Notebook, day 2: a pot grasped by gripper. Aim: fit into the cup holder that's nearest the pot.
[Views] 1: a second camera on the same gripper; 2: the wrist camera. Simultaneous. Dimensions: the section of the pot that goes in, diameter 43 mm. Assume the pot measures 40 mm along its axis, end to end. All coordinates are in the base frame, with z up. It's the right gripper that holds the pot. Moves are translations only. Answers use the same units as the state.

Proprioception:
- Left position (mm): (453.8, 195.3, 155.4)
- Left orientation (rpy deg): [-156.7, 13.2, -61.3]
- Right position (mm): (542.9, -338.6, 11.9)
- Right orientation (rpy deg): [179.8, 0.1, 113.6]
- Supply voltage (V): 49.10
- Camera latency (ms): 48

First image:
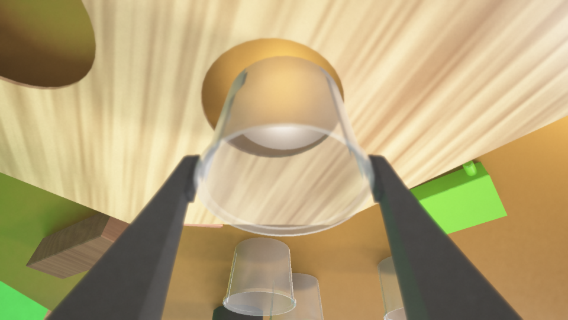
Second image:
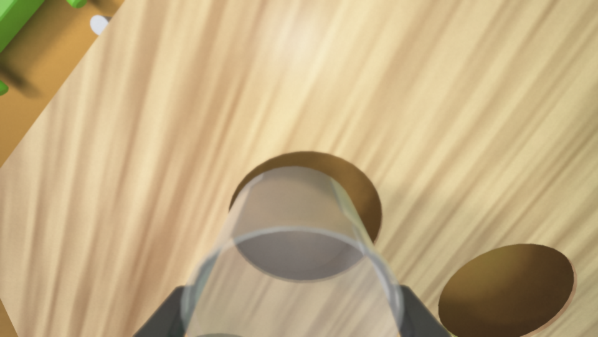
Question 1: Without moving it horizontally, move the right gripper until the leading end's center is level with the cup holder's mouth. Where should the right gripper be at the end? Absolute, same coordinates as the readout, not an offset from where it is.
(542.9, -338.6, 11.7)
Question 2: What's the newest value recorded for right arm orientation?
[179.8, 0.1, 113.6]
